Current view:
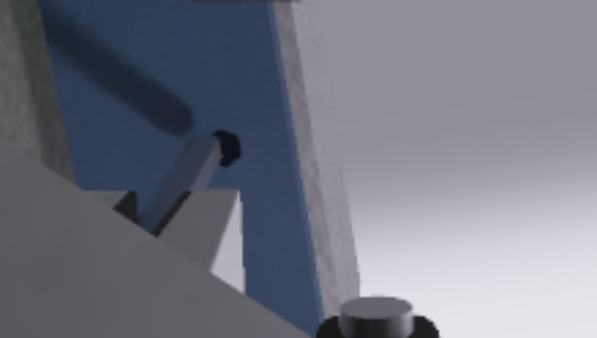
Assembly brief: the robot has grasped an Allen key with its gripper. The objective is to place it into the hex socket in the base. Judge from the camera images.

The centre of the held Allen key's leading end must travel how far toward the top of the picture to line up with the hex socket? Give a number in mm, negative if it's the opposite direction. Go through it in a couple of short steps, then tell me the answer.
Tip at [204, 149], hex socket at [223, 148]
Gap along the axis ≈ 4.4 mm
Pushed straight in, it lands at [209, 143]
Its miss has a component of 4.9 px toward the top of the picture
Scale that way ≈ 7.32 px/mm
Offset = 4.9 / 7.32 = 0.7 mm
=> -0.7
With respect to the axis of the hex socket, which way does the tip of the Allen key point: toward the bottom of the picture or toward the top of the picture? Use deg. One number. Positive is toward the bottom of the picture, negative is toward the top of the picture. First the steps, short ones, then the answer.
Tip at [204, 149]
20 mm back along its center line: [179, 191]
If it were straight, that would be at [176, 181]
The difference has a component of 10.6 px toward the bottom of the picture
At about 8.51 px/mm, that's 10.6 / 8.51 = 1.2 mm
Its back end leans asin(1.2 / 20) = 3° that way, so its tip points toward the top of the picture
=> -3
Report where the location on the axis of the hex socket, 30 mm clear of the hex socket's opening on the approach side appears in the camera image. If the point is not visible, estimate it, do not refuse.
[184, 197]
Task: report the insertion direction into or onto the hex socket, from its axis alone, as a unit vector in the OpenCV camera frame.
[0.02, -0.22, 0.98]
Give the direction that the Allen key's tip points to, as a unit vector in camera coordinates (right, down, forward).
[0.00, -0.28, 0.96]
